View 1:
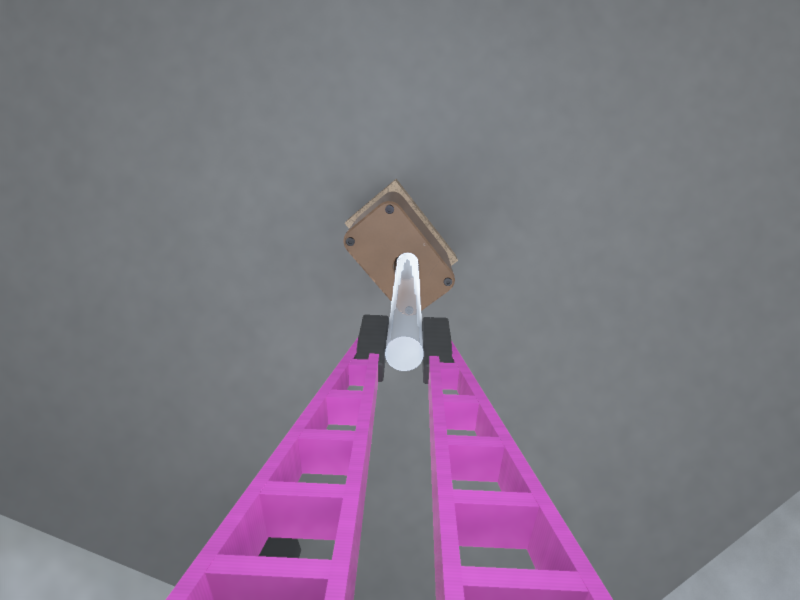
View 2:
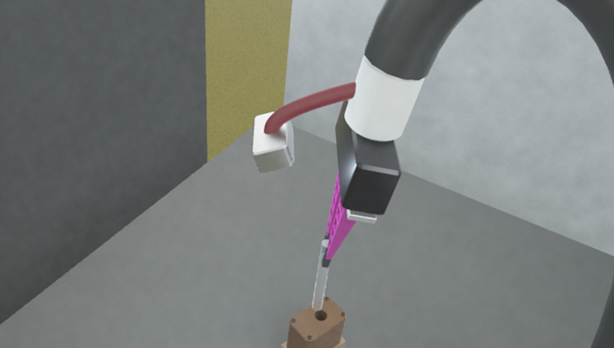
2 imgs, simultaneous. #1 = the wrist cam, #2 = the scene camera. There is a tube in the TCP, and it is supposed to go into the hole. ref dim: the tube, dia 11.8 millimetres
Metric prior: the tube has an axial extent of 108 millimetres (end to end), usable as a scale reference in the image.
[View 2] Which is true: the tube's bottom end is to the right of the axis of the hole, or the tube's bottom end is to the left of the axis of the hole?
left

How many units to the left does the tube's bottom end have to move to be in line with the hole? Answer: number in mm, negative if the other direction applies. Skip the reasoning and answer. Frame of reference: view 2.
-6

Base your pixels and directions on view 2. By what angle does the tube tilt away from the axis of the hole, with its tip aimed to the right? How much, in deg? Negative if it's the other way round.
0
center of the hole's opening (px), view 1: (406, 266)
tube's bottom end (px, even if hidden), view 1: (407, 262)
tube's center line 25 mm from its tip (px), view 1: (407, 275)
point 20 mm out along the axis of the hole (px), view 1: (405, 277)
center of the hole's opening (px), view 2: (320, 315)
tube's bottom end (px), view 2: (316, 307)
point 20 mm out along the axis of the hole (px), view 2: (322, 304)
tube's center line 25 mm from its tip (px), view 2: (319, 293)
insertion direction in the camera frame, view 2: [-0.10, 0.78, 0.62]
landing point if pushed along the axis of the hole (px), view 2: (315, 314)
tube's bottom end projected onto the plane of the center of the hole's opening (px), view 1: (407, 256)
